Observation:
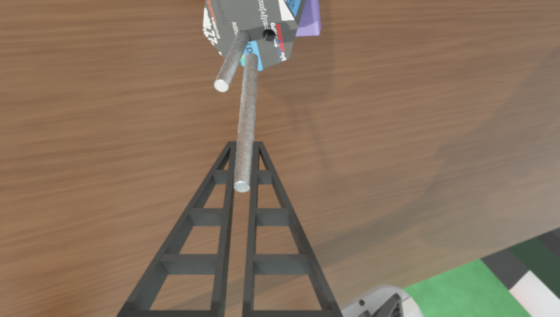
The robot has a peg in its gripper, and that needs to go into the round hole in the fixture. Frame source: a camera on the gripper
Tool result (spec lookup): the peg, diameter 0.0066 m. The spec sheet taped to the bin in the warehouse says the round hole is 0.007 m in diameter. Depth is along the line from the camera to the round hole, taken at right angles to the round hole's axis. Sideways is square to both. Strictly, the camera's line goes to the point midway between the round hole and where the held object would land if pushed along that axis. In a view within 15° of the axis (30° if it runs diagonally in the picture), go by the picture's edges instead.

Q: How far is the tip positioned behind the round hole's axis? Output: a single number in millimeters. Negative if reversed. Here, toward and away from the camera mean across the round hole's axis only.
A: 5.2

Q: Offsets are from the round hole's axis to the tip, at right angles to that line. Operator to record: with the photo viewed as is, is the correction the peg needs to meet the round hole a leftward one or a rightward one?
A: Rightward

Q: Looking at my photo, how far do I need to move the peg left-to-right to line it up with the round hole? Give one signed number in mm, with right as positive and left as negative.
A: +4.0 mm

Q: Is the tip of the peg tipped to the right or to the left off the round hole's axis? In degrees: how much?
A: 10° left

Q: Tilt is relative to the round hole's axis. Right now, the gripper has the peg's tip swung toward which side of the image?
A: Left
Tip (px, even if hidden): [251, 57]
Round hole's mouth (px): [269, 35]
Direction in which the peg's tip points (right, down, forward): [0.00, -0.78, 0.63]
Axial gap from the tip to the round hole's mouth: 14.9 mm
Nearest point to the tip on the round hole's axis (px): [262, 52]
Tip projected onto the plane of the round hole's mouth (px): [258, 40]
